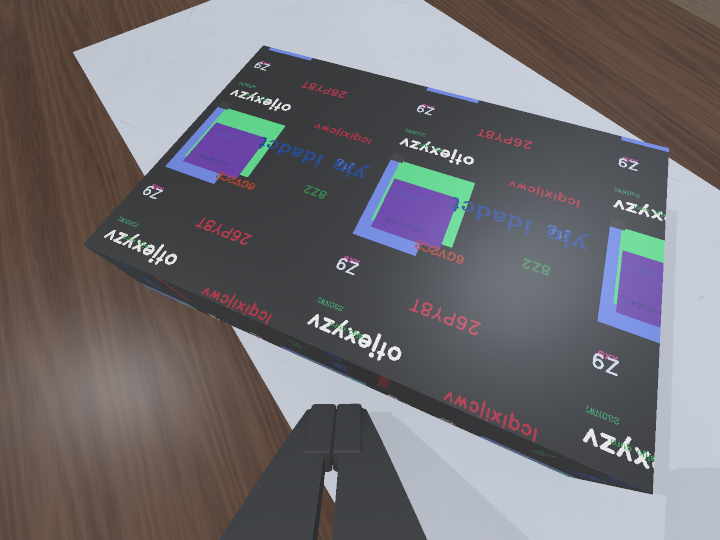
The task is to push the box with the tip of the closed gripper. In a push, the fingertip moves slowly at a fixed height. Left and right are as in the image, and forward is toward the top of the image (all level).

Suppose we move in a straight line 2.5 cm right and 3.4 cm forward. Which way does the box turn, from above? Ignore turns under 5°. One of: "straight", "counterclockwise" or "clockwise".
counterclockwise
